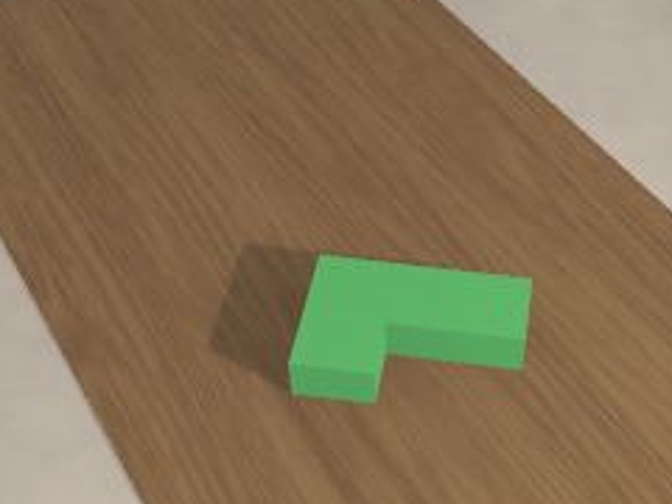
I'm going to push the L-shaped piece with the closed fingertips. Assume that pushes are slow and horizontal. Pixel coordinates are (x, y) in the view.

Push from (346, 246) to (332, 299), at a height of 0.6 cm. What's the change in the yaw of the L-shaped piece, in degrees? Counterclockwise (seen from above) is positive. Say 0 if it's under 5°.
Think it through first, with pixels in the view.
In the view, it goes mostly down.
The center of mass is at (401, 321). Projected to the push's height, it's at (401, 326).
The push's line passes left of the center of mass.
Pushing down, left of the center of mass, turns it counterclockwise.
Answer: 19
